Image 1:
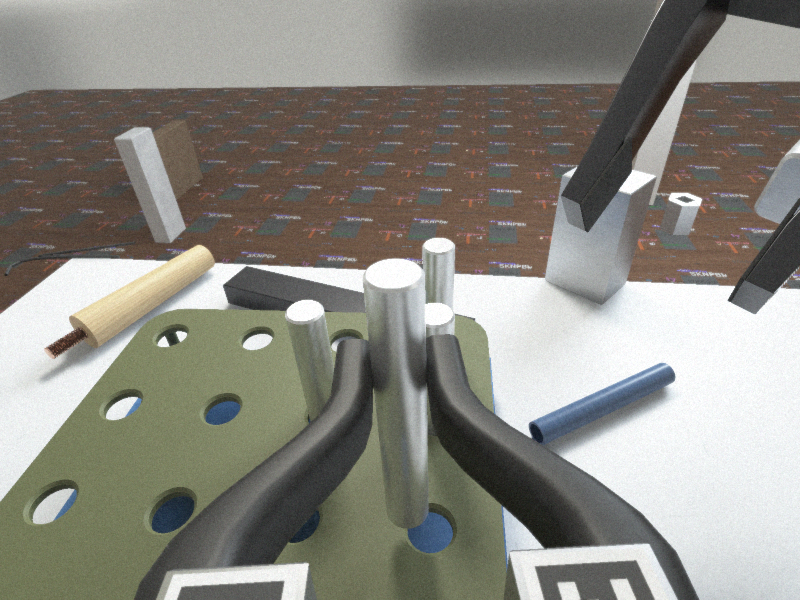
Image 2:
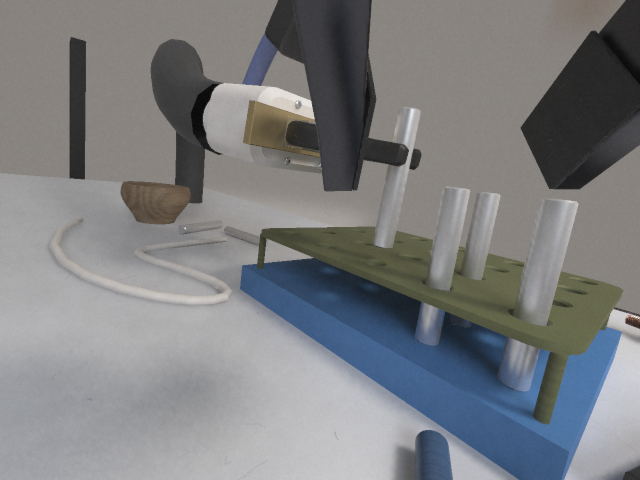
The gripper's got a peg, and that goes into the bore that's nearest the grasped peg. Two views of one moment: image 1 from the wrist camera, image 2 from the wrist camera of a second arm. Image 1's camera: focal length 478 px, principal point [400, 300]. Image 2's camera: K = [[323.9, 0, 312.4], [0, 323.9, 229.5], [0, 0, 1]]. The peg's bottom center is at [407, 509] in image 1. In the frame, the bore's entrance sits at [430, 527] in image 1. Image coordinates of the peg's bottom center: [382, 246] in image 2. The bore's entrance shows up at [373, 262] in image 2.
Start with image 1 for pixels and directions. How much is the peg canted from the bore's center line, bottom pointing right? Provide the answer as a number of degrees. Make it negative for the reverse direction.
0

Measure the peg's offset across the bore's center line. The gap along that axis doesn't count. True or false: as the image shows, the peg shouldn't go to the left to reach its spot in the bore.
True

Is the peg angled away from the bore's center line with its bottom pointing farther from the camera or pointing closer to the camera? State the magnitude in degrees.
2° closer

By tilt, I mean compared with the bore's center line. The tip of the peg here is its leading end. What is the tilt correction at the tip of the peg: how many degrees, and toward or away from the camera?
2° away from the camera
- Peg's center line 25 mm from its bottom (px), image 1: [404, 450]
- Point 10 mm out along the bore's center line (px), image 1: [429, 508]
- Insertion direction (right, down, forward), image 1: [0.04, 0.80, 0.60]
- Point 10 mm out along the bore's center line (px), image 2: [376, 245]
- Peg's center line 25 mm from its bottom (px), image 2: [391, 203]
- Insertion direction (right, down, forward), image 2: [-0.13, 0.98, 0.17]
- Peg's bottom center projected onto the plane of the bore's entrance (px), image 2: [379, 261]
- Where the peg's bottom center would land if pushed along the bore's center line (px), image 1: [408, 526]

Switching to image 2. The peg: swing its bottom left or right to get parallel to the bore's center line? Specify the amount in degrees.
2° right

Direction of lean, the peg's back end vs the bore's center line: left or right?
Right
